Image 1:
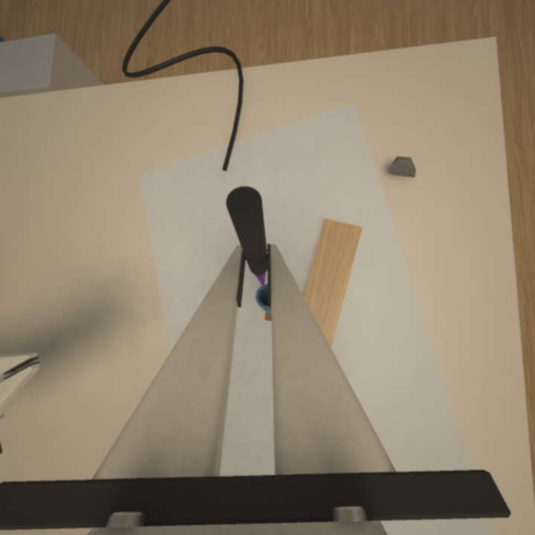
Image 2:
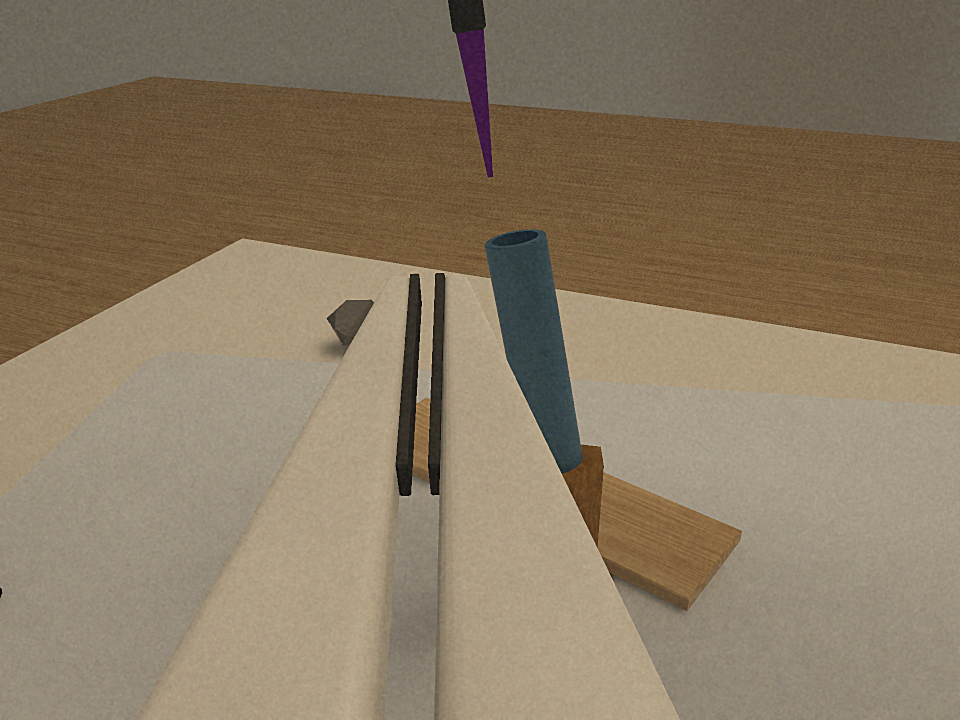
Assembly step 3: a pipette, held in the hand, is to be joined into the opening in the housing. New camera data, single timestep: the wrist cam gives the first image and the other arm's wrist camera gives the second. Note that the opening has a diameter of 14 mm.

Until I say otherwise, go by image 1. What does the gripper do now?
Swing the pipette's rear end 5.2° left, pivoting on its tip. Move the pipette 3.7 mm down in the image. Then slide it straight in.
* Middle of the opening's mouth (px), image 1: (268, 296)
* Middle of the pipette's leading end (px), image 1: (263, 284)
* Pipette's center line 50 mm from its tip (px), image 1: (257, 258)
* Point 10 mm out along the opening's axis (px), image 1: (266, 293)
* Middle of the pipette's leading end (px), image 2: (490, 177)
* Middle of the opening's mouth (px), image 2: (514, 238)
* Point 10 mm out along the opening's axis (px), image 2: (508, 204)
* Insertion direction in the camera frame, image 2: [0.19, 0.91, 0.38]
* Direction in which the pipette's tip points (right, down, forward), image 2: [0.15, 0.94, 0.30]
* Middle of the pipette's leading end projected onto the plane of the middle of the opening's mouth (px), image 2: (502, 240)
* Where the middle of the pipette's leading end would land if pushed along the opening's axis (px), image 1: (266, 290)
